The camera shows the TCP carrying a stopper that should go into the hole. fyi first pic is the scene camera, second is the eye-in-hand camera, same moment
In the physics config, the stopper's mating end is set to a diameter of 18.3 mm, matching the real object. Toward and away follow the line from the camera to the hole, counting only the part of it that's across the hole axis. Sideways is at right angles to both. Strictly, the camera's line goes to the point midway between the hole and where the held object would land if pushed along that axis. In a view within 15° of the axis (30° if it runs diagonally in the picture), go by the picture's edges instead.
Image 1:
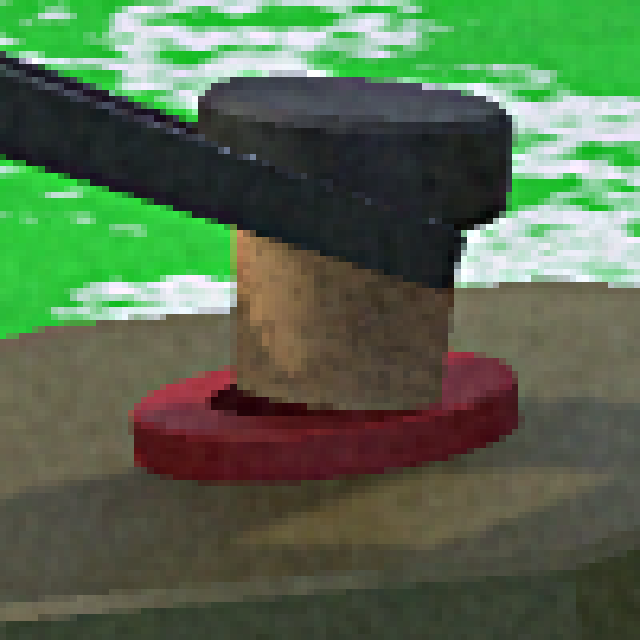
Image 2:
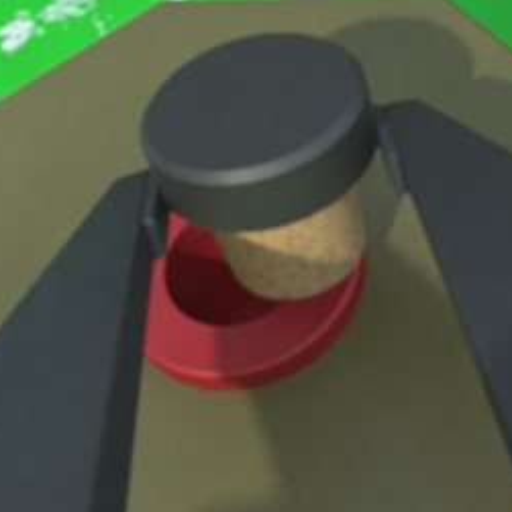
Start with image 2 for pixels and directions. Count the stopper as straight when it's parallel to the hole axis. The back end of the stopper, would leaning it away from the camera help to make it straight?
No

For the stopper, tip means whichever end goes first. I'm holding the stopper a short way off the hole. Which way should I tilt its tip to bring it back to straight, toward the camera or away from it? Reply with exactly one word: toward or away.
away
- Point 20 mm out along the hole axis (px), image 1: (297, 147)

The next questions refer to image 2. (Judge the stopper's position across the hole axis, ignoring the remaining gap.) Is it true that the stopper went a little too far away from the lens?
No
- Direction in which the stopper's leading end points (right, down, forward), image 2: [0.25, 0.75, 0.61]
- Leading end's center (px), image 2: (297, 246)
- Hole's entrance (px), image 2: (235, 259)
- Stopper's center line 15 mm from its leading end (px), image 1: (349, 204)
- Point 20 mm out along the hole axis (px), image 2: (184, 162)
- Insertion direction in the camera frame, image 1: [0.10, 0.99, 0.03]
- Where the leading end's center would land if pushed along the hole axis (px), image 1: (339, 409)
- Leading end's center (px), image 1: (336, 389)

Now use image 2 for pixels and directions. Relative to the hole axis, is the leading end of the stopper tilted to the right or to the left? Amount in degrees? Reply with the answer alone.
4° left
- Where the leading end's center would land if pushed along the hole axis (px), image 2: (300, 253)
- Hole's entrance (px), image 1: (322, 390)
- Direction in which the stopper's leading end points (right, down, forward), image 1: [-0.07, 1.00, 0.01]
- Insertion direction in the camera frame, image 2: [0.27, 0.63, 0.73]
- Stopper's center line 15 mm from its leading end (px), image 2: (267, 155)

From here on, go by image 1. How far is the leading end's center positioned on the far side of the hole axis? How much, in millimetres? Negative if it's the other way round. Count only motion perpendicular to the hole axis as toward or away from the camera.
-8

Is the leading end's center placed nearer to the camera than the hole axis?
Yes

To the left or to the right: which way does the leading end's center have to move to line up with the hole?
Left

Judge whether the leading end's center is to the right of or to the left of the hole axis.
Right
